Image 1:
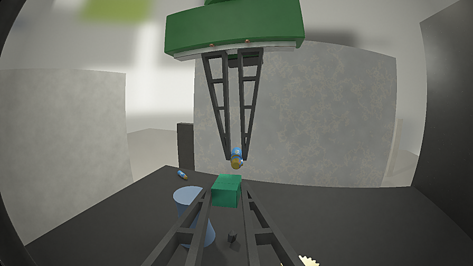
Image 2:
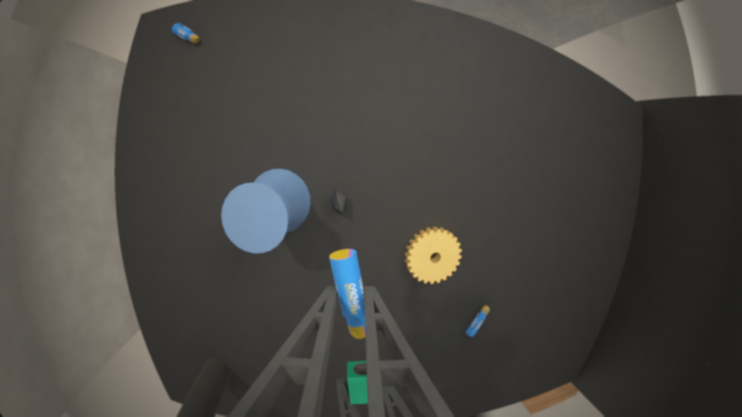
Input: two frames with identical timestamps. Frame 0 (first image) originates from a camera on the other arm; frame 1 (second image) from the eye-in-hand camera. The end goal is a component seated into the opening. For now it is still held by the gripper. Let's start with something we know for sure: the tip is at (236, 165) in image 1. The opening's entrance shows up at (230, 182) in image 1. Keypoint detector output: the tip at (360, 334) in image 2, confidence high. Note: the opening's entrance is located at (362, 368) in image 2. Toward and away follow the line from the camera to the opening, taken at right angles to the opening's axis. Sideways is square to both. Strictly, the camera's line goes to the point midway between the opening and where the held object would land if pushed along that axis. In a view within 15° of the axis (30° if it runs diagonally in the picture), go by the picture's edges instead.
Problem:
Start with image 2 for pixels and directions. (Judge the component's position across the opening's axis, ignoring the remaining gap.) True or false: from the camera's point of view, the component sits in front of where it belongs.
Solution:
True
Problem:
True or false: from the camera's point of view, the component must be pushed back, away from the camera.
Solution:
True
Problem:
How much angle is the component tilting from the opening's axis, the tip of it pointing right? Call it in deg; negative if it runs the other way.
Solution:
8
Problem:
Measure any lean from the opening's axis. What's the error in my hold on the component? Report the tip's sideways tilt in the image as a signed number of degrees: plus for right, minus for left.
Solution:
8°
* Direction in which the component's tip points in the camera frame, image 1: [0.00, 0.16, -0.99]
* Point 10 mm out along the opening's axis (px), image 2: (361, 356)
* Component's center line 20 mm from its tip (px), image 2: (352, 300)
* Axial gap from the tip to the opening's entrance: 27 mm
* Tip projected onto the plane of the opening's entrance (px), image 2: (362, 372)
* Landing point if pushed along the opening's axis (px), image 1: (230, 178)
